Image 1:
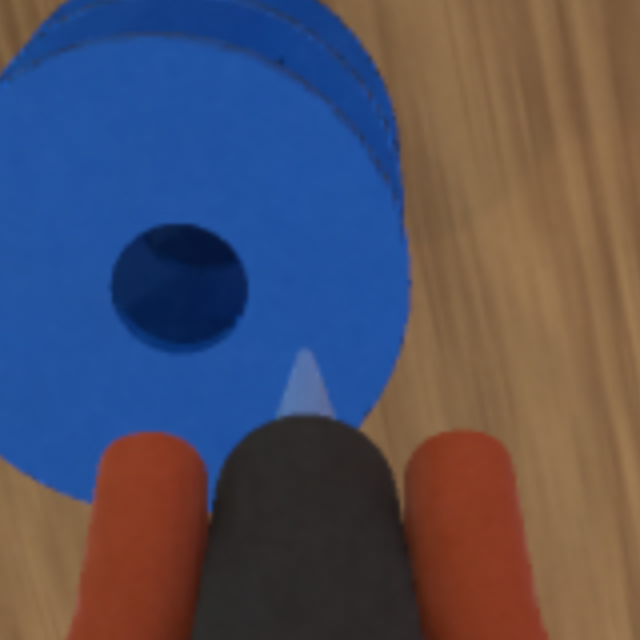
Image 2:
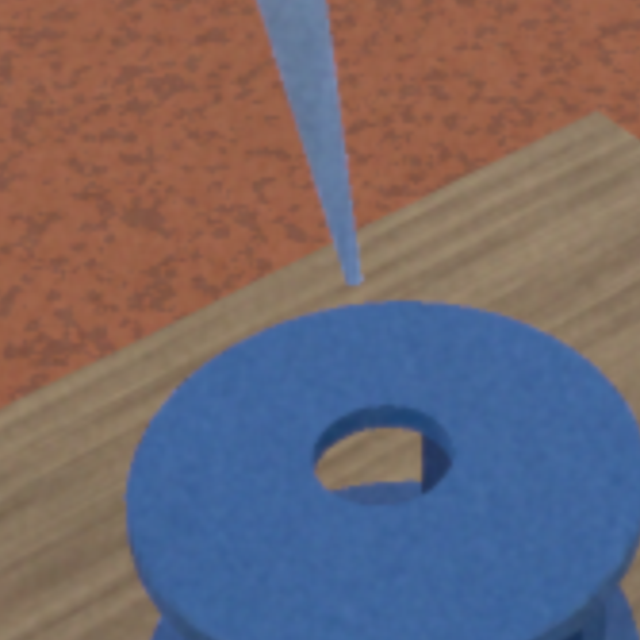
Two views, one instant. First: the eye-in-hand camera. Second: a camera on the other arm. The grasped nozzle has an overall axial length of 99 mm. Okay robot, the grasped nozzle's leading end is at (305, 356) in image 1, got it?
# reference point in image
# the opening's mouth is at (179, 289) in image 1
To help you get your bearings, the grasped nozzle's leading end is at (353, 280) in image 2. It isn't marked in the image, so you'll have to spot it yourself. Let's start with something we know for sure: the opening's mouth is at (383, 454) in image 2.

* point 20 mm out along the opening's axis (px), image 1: (160, 361)
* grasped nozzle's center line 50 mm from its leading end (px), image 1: (306, 516)
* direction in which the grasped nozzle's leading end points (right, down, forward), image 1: [0.00, -0.17, 0.99]
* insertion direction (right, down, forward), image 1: [0.03, -0.31, 0.95]
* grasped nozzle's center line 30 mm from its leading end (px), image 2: (301, 40)
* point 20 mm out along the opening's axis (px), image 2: (379, 292)
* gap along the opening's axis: 11.1 mm
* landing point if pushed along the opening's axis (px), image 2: (356, 366)
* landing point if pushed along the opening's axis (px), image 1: (308, 317)

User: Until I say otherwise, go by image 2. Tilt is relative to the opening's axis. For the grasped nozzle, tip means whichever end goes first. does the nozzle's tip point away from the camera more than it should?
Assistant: yes

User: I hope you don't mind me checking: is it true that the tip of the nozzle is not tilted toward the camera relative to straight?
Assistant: Yes

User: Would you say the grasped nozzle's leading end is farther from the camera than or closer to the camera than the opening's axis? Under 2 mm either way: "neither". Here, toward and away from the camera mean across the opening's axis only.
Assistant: farther

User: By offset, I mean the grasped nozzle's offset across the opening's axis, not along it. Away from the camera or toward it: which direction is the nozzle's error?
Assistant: Away from the camera.

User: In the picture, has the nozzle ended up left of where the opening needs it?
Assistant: Yes

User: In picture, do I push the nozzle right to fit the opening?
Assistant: Yes

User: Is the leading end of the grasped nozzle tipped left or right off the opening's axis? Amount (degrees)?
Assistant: right, 8.1°
